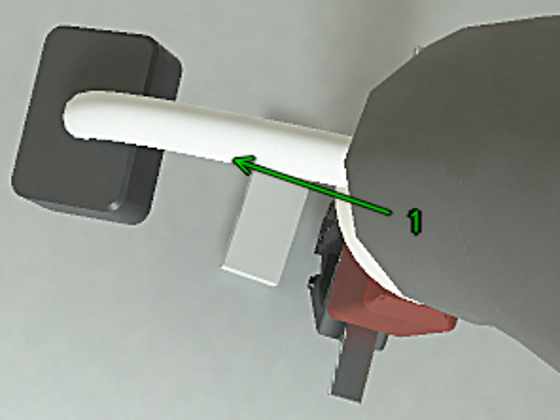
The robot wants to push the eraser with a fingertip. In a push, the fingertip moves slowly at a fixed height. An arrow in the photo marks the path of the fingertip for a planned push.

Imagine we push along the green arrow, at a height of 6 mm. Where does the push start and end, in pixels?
From (389, 212) to (236, 160)

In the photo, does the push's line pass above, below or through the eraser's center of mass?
Above it

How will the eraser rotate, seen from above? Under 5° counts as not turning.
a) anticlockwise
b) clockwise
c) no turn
a
